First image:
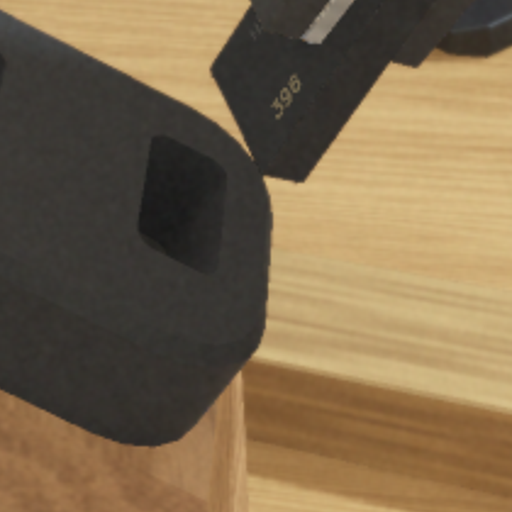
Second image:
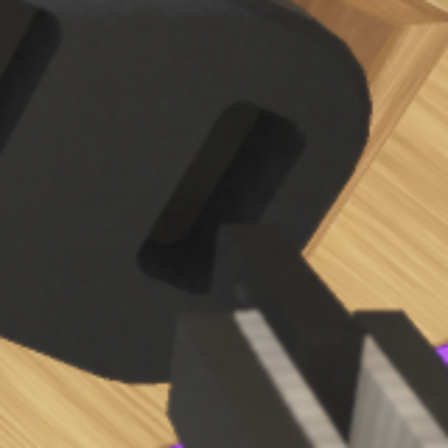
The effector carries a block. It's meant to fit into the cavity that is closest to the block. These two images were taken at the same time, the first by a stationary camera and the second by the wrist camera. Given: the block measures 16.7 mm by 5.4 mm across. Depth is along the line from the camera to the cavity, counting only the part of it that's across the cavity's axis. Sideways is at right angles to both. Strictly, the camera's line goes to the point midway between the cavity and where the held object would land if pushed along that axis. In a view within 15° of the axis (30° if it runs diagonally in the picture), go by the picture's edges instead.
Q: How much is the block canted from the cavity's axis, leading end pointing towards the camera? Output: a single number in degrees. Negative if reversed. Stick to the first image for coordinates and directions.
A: 1

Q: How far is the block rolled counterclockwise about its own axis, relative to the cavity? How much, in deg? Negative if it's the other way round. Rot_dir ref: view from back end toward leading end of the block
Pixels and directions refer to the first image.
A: 25

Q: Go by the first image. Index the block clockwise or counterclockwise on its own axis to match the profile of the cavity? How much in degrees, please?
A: Clockwise, 25 degrees

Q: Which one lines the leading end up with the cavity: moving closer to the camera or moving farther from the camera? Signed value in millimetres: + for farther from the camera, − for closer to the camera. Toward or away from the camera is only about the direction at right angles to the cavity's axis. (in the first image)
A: 4.7

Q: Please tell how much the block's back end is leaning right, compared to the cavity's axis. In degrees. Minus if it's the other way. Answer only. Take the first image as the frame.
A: -2
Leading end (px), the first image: [252, 128]
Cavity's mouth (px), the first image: [183, 202]
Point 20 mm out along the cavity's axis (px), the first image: [278, 71]
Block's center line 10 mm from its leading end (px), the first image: [301, 56]
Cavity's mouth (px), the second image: [219, 200]
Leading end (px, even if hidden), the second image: [235, 301]
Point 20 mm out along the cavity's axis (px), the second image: [278, 280]
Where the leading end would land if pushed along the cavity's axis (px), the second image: [195, 239]
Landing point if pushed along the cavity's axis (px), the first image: [179, 227]
